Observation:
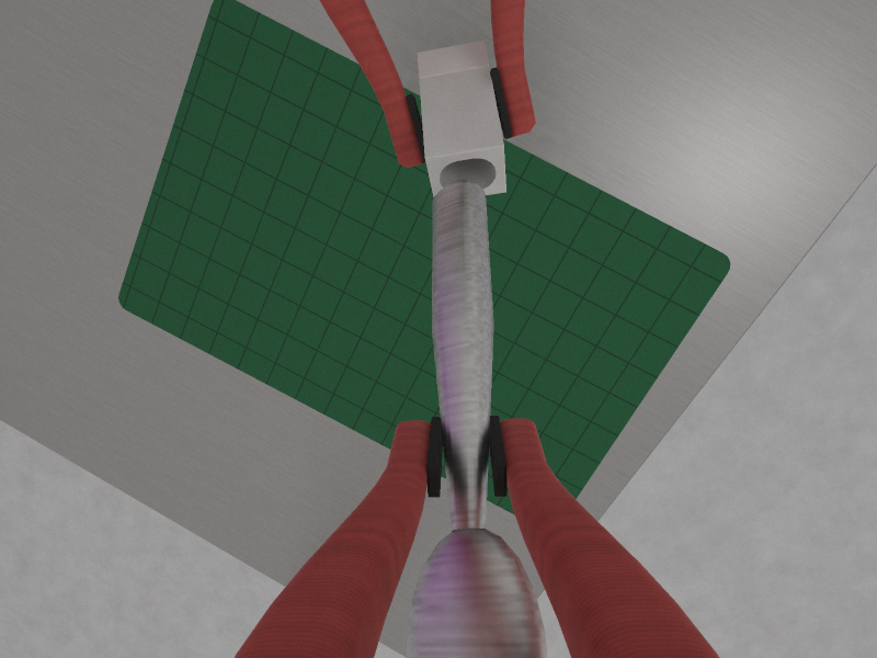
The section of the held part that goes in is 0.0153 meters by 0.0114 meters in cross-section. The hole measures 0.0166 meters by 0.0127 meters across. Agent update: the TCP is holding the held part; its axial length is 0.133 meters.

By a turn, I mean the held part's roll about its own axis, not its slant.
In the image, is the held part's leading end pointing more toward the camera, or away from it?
away
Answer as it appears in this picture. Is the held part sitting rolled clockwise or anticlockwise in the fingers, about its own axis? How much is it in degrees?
27° anticlockwise
